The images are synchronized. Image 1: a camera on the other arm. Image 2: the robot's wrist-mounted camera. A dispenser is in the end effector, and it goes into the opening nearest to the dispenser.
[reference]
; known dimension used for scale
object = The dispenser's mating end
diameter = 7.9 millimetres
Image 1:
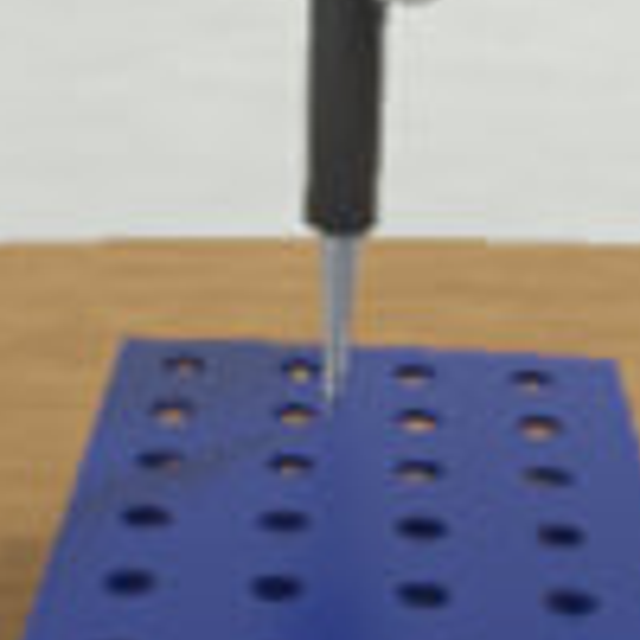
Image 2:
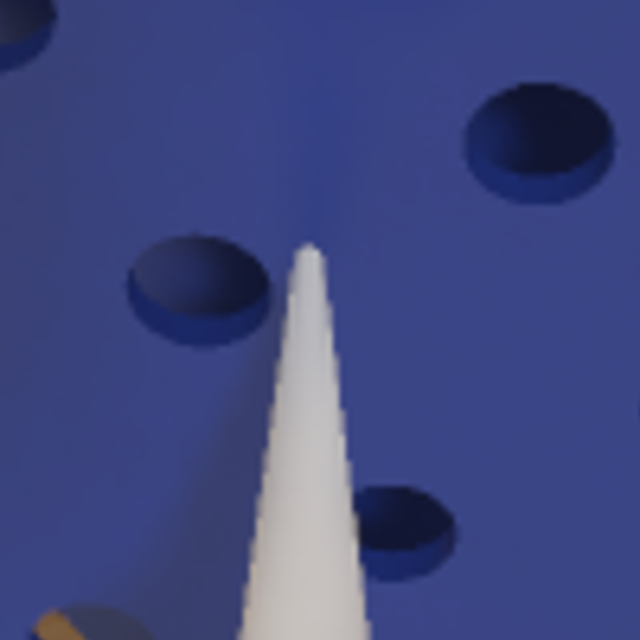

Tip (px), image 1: [333, 415]
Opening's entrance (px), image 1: [295, 413]
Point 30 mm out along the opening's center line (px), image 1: [297, 259]
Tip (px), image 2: [308, 257]
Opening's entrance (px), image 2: [199, 292]
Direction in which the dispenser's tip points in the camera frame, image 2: [-0.03, -0.75, 0.66]
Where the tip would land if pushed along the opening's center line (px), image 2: [308, 255]
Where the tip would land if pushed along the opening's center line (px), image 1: [333, 416]

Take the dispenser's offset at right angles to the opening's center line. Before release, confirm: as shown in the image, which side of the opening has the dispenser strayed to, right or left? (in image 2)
Right

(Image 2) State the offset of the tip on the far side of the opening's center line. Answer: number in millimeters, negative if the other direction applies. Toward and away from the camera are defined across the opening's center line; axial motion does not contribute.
-3.5

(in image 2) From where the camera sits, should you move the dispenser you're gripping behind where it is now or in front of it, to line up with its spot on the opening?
Behind

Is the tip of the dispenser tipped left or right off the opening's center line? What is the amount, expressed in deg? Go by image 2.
Left, 2°
